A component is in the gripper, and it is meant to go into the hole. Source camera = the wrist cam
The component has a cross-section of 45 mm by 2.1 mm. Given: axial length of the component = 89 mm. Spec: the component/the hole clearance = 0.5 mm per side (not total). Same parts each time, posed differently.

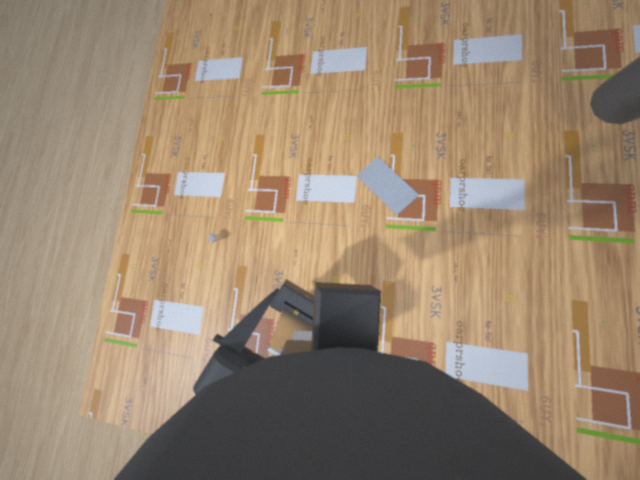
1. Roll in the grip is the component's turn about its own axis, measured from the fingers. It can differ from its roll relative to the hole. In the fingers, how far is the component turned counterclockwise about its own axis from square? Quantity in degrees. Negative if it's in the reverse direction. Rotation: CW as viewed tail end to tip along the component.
-28
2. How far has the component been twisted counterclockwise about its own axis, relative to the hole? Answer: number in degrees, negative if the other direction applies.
0
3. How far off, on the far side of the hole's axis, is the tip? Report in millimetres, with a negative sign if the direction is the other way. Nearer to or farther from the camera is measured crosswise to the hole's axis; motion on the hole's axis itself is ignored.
0.0
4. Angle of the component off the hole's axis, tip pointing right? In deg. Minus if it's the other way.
0
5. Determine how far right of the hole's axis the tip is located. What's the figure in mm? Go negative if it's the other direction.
0.3
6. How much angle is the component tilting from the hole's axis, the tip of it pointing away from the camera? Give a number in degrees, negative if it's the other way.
0
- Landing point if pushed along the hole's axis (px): x=303, y=312

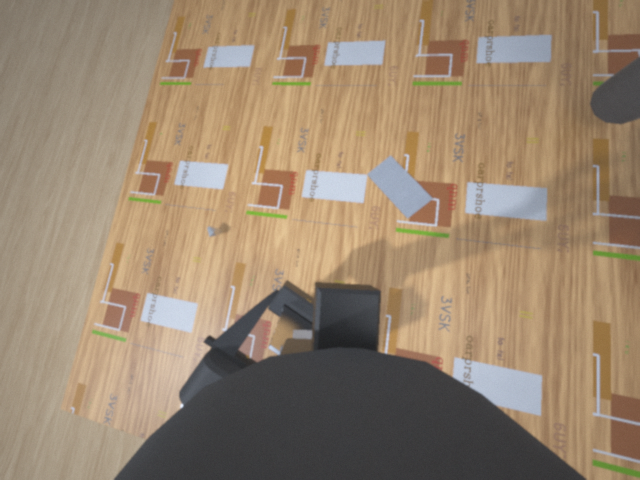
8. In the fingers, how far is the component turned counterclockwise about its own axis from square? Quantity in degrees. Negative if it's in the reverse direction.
-31
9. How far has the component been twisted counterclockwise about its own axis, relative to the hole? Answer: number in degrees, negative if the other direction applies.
0
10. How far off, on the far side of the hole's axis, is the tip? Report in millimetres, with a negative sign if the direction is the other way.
0.0
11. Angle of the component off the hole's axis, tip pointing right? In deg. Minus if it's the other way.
0
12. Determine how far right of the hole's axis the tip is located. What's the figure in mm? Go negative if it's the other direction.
0.0
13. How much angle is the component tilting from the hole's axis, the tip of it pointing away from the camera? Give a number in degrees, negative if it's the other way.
0
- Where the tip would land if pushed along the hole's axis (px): x=303, y=318

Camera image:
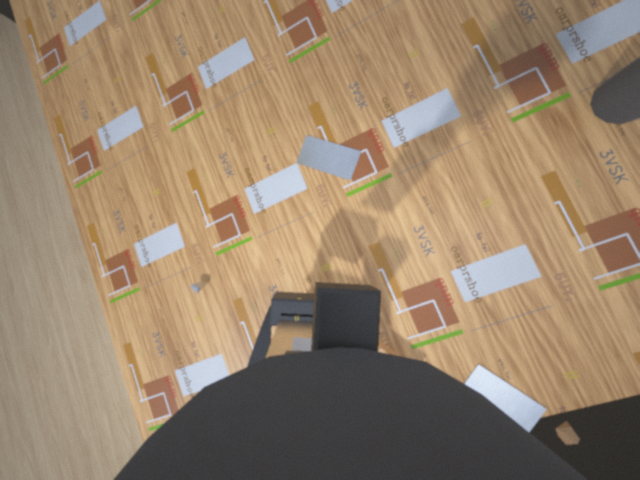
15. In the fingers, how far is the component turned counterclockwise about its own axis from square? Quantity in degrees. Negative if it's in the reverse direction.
0
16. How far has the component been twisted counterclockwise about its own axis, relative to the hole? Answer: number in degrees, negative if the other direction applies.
0
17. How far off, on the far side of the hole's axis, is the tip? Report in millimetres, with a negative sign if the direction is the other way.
0.0
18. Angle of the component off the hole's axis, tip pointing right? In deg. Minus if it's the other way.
0
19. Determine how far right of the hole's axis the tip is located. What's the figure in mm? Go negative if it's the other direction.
0.0
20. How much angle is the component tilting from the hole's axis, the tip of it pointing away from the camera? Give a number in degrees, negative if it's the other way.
0
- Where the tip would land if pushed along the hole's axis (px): x=303, y=315

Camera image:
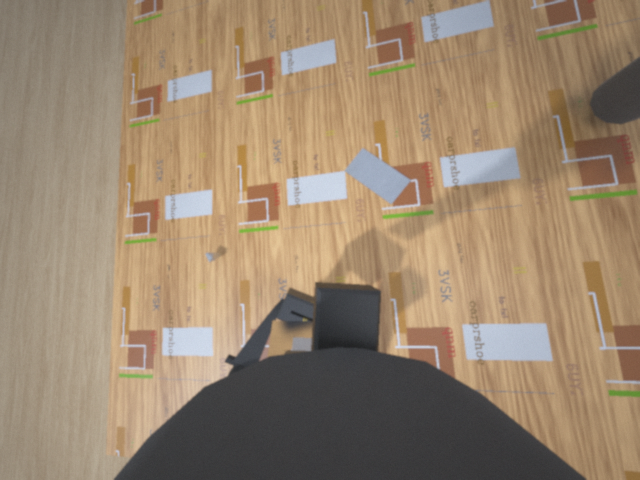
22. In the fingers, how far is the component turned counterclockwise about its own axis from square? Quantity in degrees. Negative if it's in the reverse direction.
0
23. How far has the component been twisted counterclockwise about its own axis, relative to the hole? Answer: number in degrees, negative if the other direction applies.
19
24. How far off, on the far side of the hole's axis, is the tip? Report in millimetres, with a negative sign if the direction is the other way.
-3.6
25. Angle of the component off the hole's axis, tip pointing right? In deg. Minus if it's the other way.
-6
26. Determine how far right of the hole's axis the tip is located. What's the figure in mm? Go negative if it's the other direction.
-14.4
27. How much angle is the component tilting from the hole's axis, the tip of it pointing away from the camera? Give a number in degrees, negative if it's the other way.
0
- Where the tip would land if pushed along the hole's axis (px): x=297, y=316

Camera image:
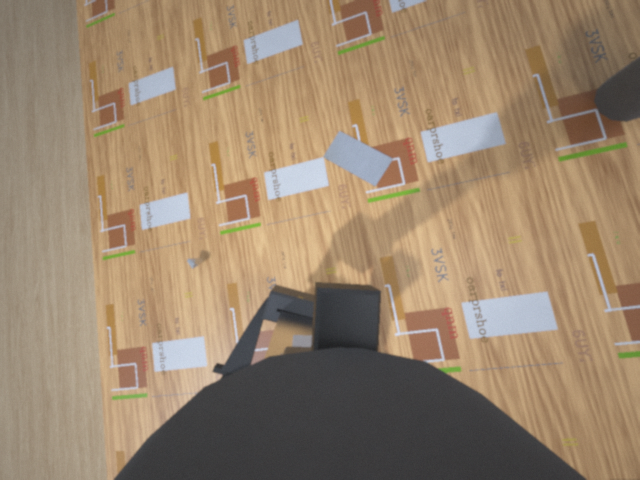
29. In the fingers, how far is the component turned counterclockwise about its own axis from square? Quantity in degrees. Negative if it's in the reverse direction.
-11
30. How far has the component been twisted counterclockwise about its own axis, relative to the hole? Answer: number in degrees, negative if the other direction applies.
1
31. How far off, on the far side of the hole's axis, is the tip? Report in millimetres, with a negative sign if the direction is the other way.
0.8
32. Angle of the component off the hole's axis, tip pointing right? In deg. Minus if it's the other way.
0
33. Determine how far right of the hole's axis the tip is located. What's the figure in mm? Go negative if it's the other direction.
3.5
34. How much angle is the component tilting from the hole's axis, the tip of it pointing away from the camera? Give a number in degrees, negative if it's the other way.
-3
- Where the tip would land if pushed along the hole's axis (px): x=303, y=316

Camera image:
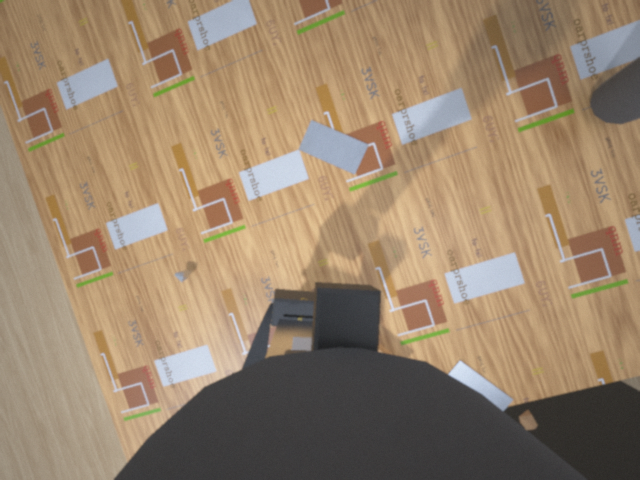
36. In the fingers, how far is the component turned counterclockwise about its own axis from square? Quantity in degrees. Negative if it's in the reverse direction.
-2
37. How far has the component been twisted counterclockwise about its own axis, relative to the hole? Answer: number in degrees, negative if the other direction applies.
1
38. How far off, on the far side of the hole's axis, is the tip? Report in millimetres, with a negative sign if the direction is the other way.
-1.8
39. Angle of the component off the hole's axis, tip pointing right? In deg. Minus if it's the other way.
4
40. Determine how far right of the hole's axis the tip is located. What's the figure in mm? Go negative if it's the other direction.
-4.5
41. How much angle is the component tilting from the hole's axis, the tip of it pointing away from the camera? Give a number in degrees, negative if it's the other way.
6
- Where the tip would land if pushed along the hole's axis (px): x=301, y=316

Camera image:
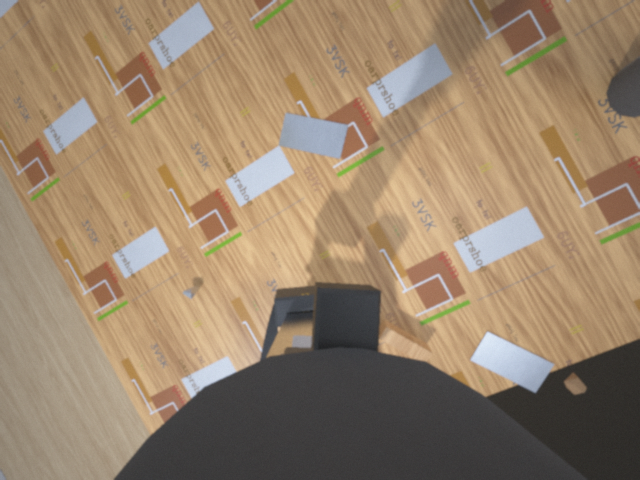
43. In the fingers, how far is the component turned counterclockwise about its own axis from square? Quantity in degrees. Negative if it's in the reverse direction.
7
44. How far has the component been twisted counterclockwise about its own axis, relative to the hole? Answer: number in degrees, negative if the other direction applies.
1
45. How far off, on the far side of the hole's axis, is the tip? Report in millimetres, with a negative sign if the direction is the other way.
0.2
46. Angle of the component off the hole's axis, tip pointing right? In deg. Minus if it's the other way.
9
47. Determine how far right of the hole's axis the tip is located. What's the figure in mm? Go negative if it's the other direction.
-0.1
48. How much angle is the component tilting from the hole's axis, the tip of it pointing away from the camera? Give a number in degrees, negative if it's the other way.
0
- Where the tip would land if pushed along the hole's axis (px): x=310, y=311

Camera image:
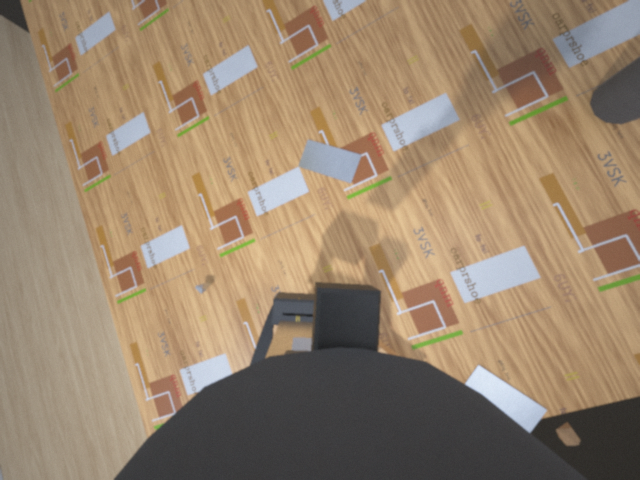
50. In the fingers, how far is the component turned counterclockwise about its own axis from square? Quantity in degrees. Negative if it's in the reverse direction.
0
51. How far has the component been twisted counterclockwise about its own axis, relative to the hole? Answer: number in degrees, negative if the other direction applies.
0
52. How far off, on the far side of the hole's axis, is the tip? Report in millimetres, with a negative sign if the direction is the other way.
-0.3
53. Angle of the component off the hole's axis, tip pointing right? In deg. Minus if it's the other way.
0
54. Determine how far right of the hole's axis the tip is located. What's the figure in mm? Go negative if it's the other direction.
0.0
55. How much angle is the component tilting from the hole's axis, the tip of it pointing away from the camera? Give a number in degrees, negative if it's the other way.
0
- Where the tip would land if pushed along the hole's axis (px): x=304, y=314
